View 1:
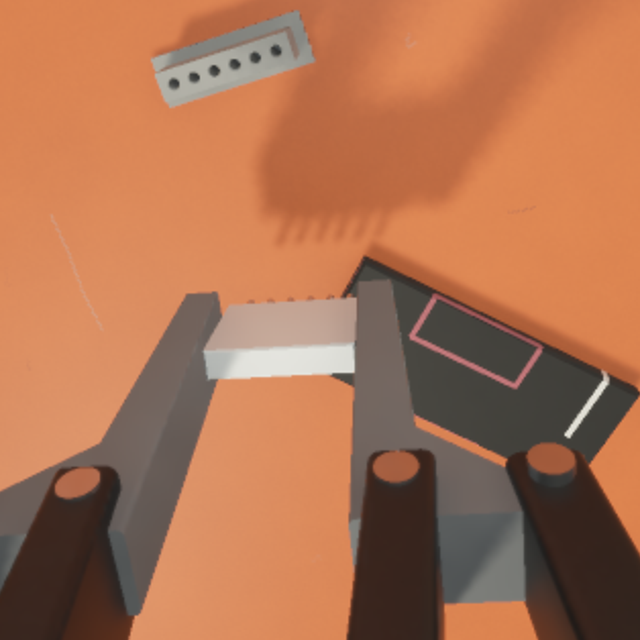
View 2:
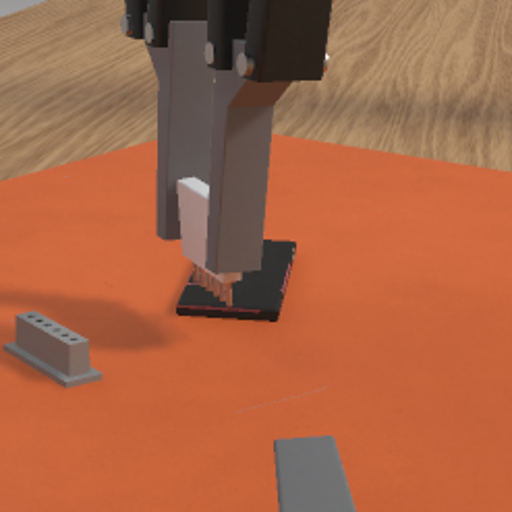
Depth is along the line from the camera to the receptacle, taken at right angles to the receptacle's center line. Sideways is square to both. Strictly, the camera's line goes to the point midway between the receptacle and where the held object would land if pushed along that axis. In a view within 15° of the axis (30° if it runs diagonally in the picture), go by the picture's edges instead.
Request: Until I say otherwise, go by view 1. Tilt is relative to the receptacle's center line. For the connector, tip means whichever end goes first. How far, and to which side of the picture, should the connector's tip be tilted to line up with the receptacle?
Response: 4° to the left
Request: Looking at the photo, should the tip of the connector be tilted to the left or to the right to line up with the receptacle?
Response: To the left.
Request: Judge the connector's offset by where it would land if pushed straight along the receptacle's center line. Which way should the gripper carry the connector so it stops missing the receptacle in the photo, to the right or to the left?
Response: It should carry it to the left.
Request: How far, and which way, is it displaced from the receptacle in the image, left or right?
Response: 27.0 mm right
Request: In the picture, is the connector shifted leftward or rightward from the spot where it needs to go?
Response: It's shifted rightward.
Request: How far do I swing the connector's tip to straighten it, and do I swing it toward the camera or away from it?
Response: 5°, toward the camera
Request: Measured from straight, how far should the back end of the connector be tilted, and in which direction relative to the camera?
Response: 5°, away from the camera
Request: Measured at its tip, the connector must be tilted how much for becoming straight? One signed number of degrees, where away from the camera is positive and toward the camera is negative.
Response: -5°
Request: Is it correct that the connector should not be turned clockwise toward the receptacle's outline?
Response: Yes
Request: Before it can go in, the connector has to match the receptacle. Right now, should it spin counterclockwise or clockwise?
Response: counterclockwise
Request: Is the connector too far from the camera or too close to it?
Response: Too far from the camera, by 32.3 mm.
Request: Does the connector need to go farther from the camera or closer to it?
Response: Closer to the camera, by 32.3 mm.
